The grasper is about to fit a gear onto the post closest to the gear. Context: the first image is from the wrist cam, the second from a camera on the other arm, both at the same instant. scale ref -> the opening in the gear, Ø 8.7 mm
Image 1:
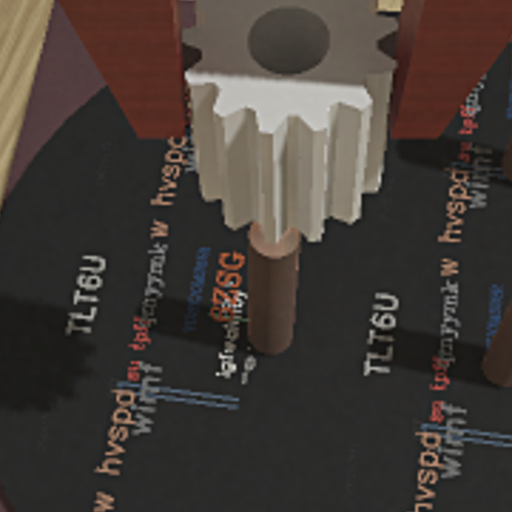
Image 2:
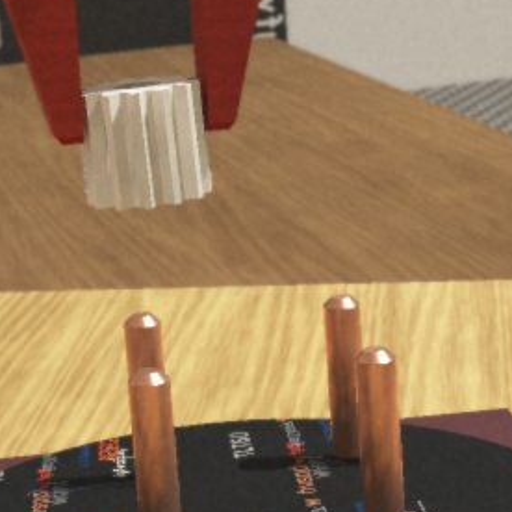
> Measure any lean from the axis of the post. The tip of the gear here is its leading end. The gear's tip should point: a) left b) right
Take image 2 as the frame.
a
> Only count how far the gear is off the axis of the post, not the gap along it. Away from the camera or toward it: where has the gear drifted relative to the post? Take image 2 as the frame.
Toward it
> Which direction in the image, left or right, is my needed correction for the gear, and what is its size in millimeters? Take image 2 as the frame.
Left, 3 mm
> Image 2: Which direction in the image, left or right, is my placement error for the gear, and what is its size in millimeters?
Right, 3 mm
